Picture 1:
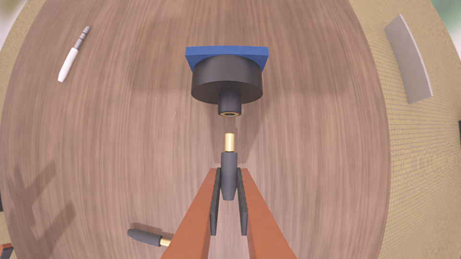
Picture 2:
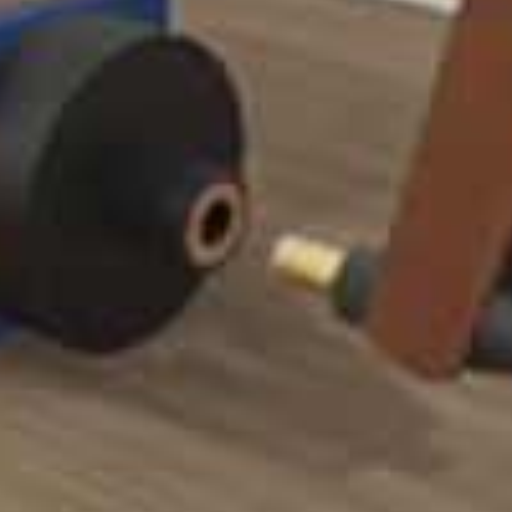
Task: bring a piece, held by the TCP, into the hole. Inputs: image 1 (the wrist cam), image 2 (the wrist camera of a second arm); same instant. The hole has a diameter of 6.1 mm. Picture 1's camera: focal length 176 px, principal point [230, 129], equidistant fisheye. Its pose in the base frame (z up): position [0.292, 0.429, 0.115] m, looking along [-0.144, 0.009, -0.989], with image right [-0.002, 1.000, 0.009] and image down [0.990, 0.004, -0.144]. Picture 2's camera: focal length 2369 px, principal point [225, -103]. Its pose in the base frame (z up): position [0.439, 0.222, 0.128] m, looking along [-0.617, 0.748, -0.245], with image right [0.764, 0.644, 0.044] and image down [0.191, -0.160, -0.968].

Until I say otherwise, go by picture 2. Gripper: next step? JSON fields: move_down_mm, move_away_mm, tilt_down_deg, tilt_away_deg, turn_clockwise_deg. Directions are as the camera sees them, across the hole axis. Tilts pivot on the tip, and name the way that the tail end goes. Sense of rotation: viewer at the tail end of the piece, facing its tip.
{"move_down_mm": -1.0, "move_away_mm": -0.7, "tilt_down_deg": 0, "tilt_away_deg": 1, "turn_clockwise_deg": 0}
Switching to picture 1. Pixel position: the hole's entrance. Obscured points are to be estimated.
[229, 114]
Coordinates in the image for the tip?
[229, 132]
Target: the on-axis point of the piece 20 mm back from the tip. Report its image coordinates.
[229, 169]
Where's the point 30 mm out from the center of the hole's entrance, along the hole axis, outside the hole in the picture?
[229, 168]
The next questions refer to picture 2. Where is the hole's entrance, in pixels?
[215, 222]
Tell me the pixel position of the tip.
[281, 256]
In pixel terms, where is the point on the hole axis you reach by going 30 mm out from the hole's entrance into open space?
[418, 296]
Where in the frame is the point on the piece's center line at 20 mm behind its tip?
[417, 305]
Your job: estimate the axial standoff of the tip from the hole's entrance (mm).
10.1
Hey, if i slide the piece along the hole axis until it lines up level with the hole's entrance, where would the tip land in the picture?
[215, 232]
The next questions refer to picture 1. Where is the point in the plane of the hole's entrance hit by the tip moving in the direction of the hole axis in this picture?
[229, 114]
